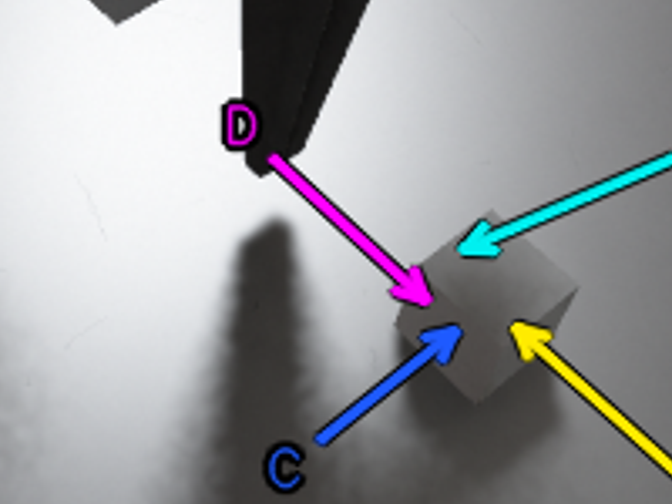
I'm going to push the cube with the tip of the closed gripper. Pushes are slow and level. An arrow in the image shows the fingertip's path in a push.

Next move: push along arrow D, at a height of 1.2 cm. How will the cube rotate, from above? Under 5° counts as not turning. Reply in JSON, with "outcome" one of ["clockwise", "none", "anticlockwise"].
{"outcome": "anticlockwise"}
